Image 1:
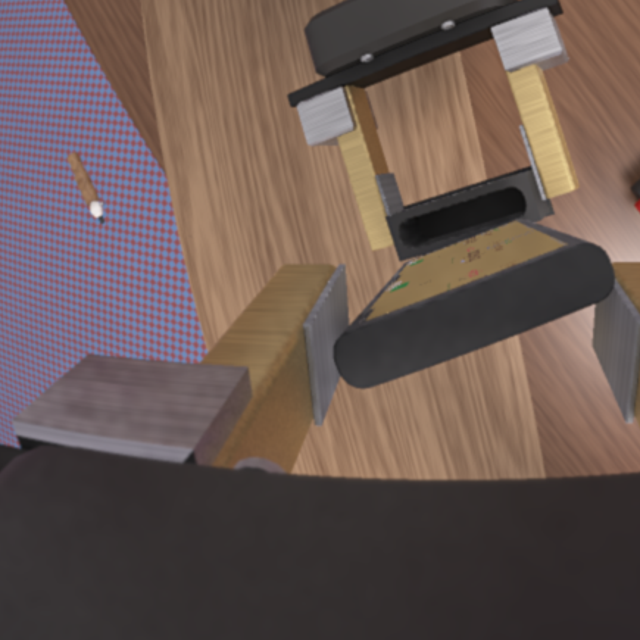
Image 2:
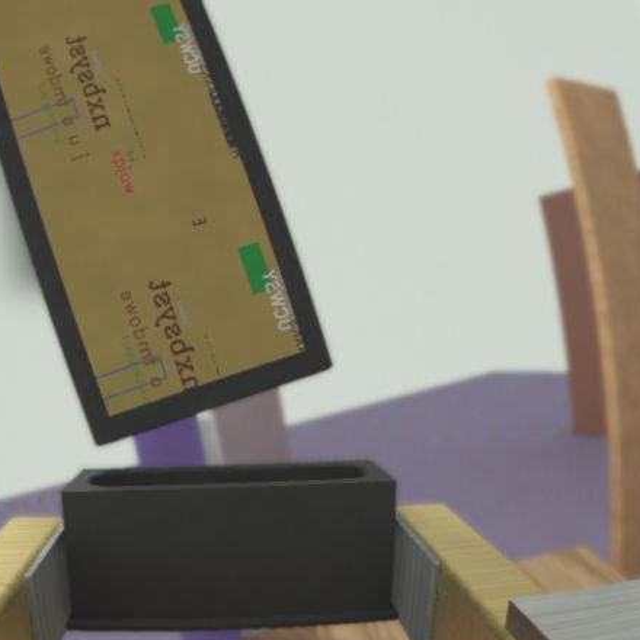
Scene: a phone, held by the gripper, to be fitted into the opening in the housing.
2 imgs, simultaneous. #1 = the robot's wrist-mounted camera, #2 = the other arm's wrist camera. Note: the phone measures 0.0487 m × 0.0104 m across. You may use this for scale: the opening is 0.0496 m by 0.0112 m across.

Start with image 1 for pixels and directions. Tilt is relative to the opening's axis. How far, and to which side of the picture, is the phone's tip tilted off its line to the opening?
15° to the left

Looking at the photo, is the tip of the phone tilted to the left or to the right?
To the left.

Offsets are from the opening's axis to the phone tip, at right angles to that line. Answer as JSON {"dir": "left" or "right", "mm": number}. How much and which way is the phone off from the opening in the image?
{"dir": "right", "mm": 5.8}

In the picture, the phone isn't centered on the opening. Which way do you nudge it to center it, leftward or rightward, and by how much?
Leftward, 5.8 mm

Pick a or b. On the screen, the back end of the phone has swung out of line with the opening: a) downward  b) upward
b

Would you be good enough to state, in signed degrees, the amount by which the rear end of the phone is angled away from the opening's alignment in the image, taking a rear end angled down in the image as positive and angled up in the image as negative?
-6°

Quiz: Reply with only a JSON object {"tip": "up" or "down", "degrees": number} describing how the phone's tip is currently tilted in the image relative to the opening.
{"tip": "down", "degrees": 6}

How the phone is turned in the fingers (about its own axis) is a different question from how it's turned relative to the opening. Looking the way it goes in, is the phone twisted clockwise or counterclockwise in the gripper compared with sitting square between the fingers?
It's twisted counterclockwise in the gripper.

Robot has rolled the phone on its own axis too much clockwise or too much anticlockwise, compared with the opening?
anticlockwise

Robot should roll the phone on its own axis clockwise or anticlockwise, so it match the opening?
clockwise

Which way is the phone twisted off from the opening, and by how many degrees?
Counterclockwise, 3°

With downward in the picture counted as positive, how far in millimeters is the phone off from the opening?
+10.6 mm
